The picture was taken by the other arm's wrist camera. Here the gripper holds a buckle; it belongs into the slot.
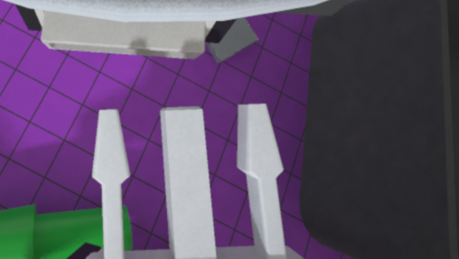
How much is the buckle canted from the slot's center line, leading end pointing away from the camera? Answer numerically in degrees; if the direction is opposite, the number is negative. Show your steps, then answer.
If it were straight, the buckle would be seen about 88° from end-on
It's seen about 90° from end-on
Its back end leans 90 - 88 = 2° away from the camera, so its leading end points towards the camera
So: -2
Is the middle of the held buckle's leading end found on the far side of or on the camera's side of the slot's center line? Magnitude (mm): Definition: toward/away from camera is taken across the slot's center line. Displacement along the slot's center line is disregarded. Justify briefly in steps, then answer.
Leading end at (180, 107), slot at (121, 50)
Gap along the axis ≈ 12.0 mm
Pushed straight in, it lands at (182, 41)
Its miss has a component of 12.2 px towards the camera
Scale that way ≈ 0.97 px/mm
Offset = 12.2 / 0.97 = 12.6 mm
So: Camera's side, 12.6 mm
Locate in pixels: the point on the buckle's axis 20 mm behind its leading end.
(190, 229)
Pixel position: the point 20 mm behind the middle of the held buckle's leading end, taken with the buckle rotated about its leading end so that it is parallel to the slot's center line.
(176, 229)
